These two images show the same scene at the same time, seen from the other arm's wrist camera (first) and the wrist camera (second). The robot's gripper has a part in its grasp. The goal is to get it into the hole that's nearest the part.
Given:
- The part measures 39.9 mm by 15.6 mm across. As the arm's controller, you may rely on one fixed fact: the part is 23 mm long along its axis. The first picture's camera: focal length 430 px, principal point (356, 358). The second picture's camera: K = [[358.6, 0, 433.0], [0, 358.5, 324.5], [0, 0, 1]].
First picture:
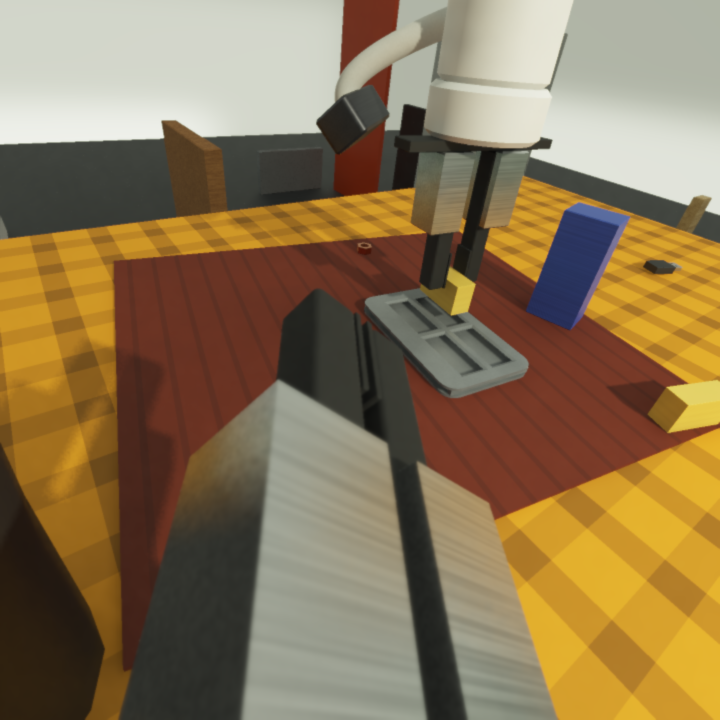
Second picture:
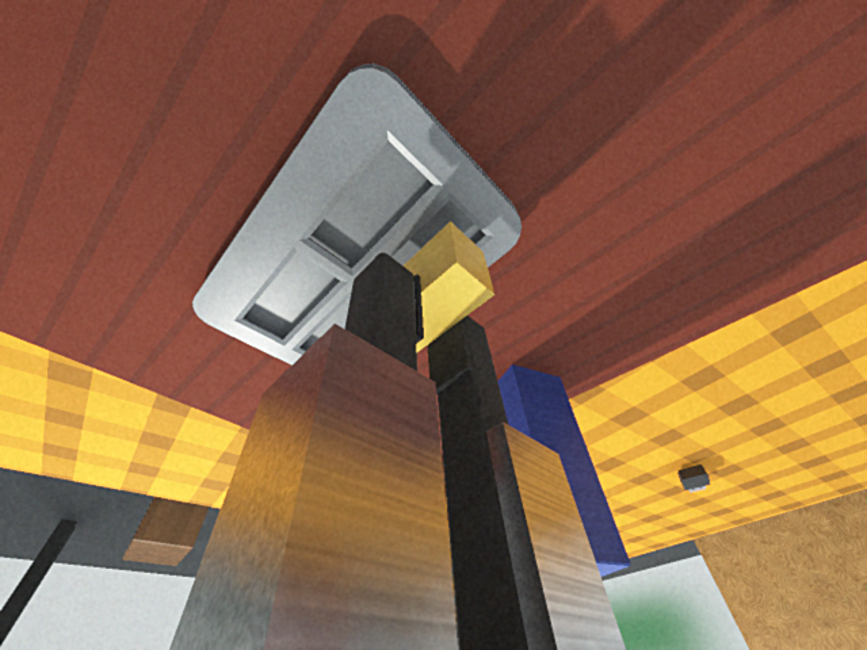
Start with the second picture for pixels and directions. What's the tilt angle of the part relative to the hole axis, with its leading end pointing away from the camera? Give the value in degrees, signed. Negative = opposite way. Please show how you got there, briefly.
If it were straight, the part would be seen about 35° from end-on
It's seen about 35° from end-on
Its tail end leans 35 - 35 = 0°
Final answer: 0
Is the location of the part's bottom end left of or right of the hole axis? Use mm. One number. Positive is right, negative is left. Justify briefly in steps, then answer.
Leading end at (423, 275), hole at (424, 259)
Gap along the axis ≈ 8.3 mm
Pushed straight in, it lands at (423, 262)
Its miss has a component of 1.4 px left
Scale that way ≈ 2.8 px/mm
Offset = 1.4 / 2.8 = 0.5 mm
Final answer: -0.5
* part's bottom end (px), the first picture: (443, 300)
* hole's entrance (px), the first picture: (439, 309)
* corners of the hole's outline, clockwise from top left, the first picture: (415, 297), (433, 294), (466, 321), (446, 325)
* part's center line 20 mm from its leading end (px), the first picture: (448, 276)
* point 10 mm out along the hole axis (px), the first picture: (442, 297)
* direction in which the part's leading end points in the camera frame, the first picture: [-0.09, 0.79, 0.61]
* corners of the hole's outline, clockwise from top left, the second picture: (367, 281), (450, 201), (486, 236), (404, 306)
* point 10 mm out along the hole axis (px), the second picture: (425, 276)
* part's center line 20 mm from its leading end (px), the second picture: (425, 313)
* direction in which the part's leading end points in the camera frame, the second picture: [-0.04, -0.68, 0.73]
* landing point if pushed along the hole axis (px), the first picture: (440, 309)
